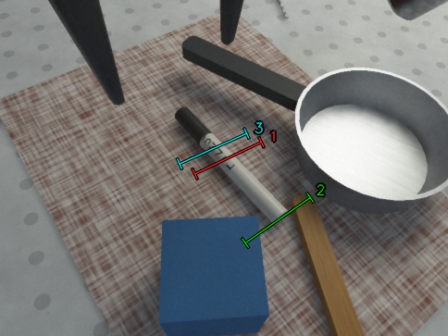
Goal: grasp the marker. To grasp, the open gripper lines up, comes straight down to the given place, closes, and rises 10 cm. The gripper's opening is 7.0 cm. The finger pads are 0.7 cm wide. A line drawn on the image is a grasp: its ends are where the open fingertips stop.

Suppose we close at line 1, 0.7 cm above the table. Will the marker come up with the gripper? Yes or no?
Yes
